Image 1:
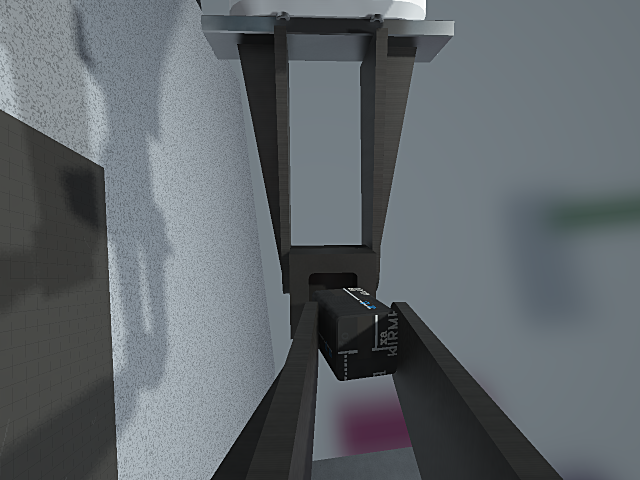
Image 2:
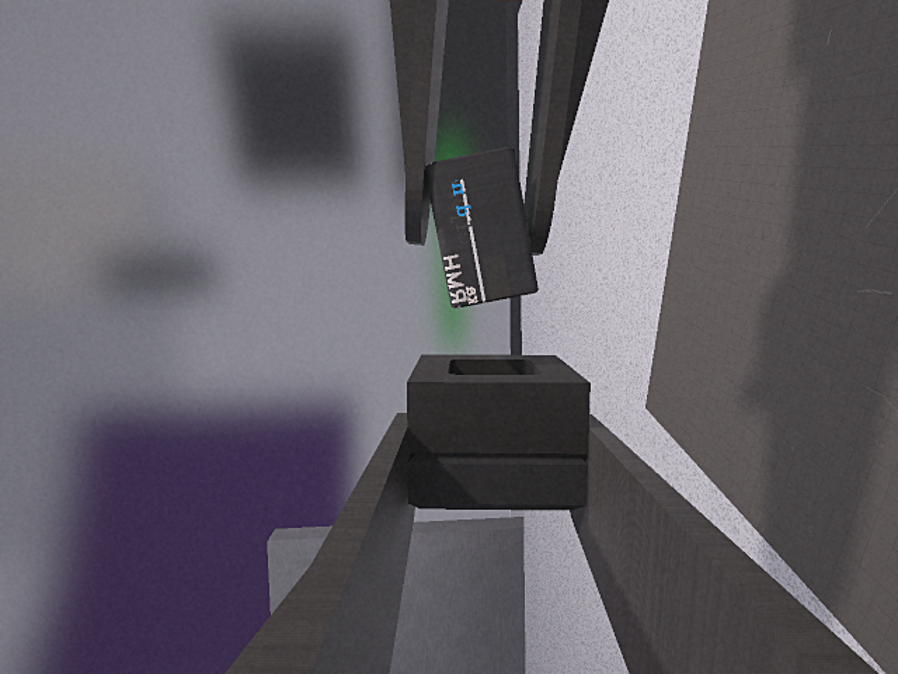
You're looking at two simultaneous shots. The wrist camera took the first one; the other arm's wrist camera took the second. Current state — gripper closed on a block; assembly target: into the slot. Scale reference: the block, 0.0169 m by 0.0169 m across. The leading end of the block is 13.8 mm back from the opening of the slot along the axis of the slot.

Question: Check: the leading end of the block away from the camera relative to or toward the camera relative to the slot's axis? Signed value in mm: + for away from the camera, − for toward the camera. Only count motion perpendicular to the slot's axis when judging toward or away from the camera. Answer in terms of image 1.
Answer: +2

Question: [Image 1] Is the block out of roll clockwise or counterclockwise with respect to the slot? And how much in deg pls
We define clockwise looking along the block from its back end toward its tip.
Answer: 0 degrees

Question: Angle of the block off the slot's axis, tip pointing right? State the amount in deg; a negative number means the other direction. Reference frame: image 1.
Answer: -11

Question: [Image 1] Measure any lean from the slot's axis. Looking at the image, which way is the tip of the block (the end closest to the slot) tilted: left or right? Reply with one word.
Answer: left
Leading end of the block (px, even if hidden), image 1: (337, 314)
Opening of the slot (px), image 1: (333, 296)
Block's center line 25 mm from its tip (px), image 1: (365, 343)
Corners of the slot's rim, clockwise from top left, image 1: (308, 273), (357, 272), (357, 319), (309, 320)
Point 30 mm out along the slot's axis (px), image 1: (343, 327)
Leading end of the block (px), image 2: (492, 298)
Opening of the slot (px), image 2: (492, 366)
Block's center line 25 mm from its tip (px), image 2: (469, 174)
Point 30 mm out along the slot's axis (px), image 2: (494, 216)
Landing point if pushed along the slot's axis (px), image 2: (492, 365)
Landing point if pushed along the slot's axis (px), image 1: (333, 301)

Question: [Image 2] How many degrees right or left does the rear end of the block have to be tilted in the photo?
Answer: 11° right.

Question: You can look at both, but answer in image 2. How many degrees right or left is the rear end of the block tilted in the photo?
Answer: 11° left.

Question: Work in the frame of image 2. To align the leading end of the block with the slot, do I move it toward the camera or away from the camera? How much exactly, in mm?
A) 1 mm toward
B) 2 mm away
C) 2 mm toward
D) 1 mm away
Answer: C

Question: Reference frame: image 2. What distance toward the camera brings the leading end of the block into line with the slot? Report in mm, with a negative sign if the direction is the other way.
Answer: +2
